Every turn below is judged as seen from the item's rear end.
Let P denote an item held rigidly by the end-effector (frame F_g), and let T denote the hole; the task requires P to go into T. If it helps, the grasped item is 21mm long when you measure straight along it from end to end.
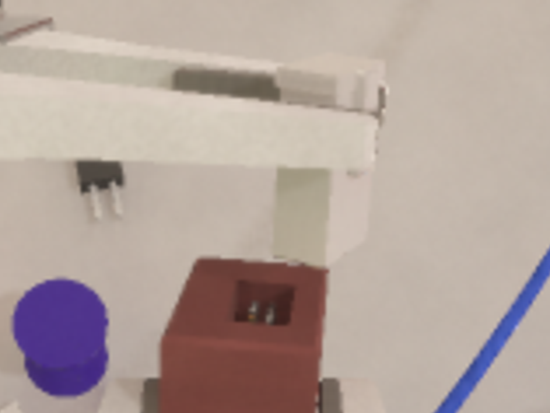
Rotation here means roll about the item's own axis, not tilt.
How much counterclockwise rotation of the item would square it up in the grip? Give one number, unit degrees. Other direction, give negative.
+20
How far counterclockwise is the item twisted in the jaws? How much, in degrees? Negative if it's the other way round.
-20
